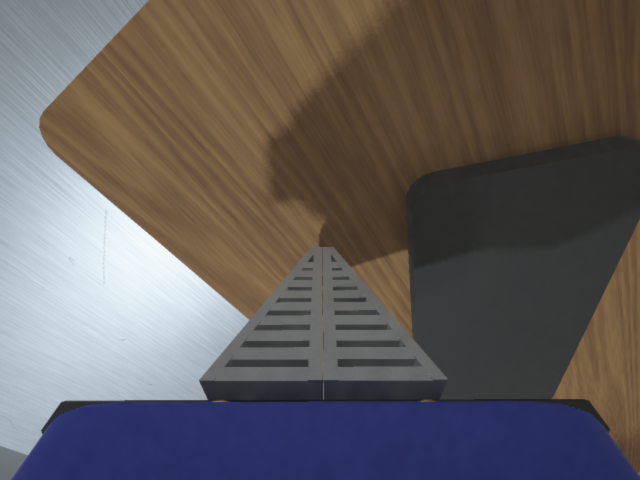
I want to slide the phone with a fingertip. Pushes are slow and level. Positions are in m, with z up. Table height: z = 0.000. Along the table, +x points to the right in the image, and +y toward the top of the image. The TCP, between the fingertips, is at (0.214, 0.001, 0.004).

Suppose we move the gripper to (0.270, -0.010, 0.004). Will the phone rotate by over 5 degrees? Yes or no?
Yes

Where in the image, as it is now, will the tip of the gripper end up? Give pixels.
(471, 288)

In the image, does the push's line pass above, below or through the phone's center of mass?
Above it

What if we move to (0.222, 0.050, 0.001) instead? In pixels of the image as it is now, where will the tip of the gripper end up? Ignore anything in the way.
(353, 117)

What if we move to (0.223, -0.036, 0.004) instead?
(342, 332)
